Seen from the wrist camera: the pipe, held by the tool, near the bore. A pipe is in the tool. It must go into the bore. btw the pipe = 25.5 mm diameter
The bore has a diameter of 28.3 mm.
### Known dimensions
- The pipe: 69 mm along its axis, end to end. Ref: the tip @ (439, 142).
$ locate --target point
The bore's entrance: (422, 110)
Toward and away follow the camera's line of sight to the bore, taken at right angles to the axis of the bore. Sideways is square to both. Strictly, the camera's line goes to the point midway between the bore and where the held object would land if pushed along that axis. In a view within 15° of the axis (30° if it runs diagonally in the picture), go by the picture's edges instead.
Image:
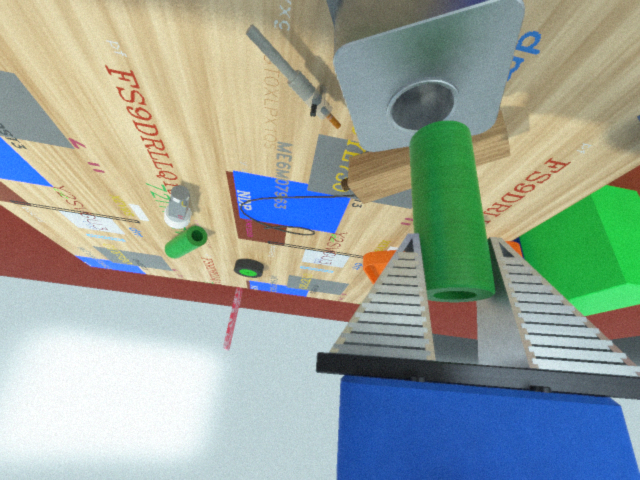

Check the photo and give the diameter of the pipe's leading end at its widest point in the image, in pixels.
63
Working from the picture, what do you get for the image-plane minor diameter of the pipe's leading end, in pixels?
37
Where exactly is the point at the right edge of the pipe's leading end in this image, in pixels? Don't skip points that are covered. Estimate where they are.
(470, 135)
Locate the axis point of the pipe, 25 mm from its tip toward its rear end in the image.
(443, 190)
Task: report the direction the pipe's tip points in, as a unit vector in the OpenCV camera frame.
[0.07, -0.92, 0.38]
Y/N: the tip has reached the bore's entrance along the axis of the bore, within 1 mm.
No
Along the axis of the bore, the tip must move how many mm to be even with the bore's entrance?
20.2 mm
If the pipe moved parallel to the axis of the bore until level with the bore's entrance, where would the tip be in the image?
(435, 107)
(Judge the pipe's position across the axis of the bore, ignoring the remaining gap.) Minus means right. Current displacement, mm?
-5.9 mm
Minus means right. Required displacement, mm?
5.9 mm
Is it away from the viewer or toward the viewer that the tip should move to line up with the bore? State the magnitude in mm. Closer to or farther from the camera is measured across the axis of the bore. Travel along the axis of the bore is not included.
0.1 mm away
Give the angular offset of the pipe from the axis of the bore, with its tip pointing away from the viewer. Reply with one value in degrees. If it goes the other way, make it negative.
+2
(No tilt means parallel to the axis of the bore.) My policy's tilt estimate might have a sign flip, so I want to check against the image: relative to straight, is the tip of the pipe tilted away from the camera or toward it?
The tip is tilted away from the camera.
